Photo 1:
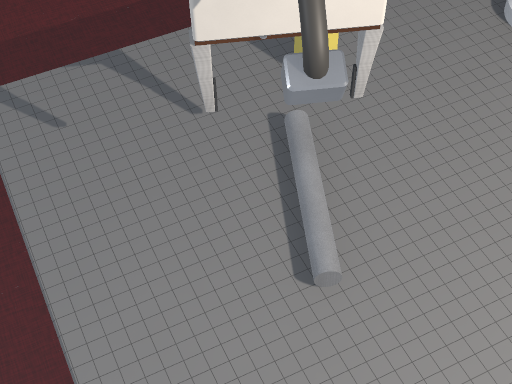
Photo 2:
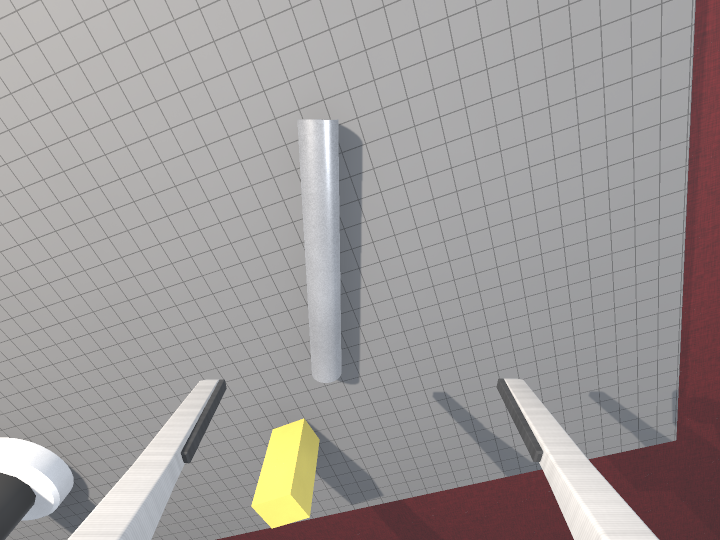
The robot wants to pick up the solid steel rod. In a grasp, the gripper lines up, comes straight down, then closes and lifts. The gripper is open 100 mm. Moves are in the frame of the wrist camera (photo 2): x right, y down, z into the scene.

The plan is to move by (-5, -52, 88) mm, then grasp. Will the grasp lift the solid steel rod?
No.

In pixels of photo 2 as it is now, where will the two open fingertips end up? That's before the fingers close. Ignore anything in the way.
(272, 253) and (432, 253)

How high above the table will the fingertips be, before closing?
21 mm

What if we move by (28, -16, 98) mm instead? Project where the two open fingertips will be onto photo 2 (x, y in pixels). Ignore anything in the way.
(326, 310) and (479, 309)

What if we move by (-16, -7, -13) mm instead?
(163, 374) and (465, 373)
